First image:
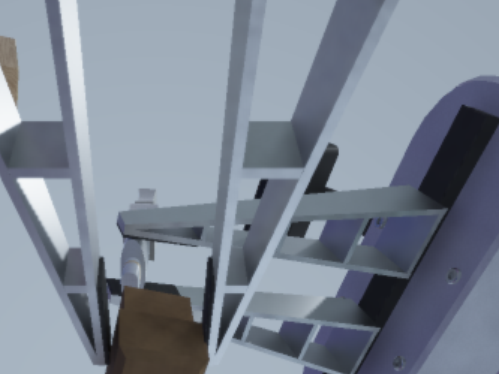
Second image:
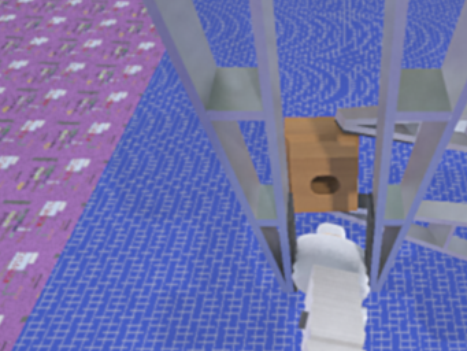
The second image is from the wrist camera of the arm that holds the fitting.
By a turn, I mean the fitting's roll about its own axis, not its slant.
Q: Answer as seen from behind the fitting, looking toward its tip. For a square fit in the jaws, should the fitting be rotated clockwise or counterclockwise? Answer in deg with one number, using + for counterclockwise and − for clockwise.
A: 13.3
